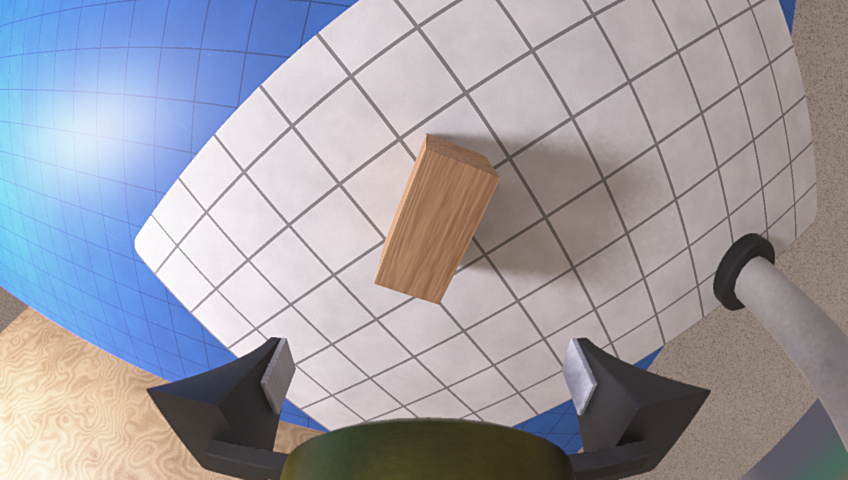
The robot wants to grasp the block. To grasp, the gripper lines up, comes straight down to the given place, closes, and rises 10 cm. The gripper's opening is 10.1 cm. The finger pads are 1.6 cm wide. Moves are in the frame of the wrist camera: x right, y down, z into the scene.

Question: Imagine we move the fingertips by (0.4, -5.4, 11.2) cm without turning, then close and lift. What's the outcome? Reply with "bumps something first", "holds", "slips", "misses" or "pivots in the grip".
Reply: holds

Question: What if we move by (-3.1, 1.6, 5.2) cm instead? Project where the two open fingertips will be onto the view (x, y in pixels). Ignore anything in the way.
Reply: (273, 348) and (465, 355)

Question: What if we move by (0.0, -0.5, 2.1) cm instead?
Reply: (308, 328) and (548, 329)

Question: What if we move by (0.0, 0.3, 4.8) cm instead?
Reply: (325, 330) and (529, 330)

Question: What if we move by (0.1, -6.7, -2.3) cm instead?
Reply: (264, 155) and (598, 155)

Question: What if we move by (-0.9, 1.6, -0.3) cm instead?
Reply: (270, 392) and (541, 398)

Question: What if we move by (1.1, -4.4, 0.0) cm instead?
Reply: (315, 233) and (595, 233)

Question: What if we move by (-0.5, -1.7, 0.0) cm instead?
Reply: (276, 308) and (555, 310)

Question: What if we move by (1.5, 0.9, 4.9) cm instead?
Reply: (355, 343) and (556, 340)
